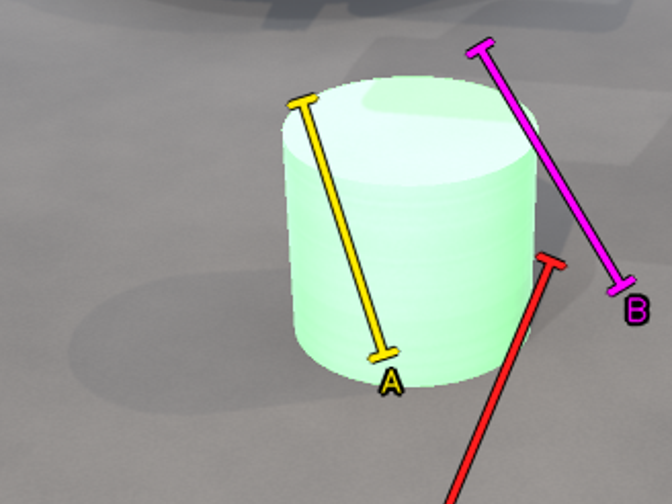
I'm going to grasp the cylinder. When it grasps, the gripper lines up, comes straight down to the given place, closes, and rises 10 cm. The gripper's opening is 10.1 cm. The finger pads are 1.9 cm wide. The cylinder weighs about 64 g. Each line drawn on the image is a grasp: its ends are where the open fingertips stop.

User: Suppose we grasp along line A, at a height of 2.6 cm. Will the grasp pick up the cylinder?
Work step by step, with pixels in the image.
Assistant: Open fingertips: (302, 101) and (383, 355)
Way in: clear.
The fingers overlap it by 1.6 cm from their tips.
Width at the pads: 4.5 cm
Once gripped, the pads press on it about 15° from head-on.
Weight: about 64 g
Center of mass: (411, 227), 1.5 cm horizontally from the middle of where it's gripped
The pads can hold that.
Answer: Yes.
